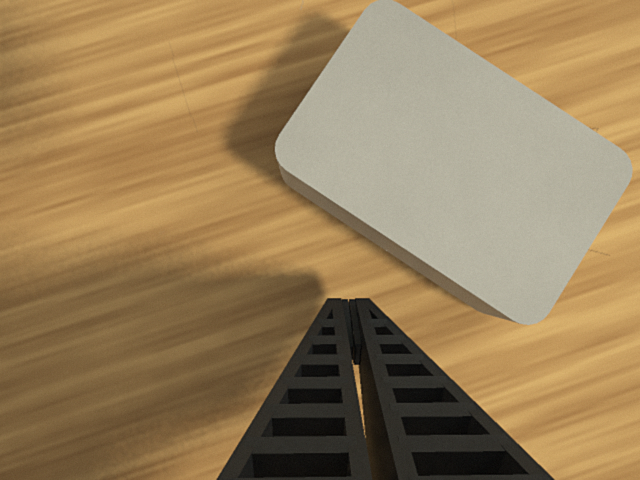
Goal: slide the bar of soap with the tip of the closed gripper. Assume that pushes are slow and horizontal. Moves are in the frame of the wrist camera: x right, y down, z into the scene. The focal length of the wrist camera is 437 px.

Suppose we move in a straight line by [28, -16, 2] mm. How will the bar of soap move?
It slides, and turns counterclockwise by about 15° (seen from above).

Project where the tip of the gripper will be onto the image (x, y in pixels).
[454, 245]

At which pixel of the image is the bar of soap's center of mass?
[441, 169]
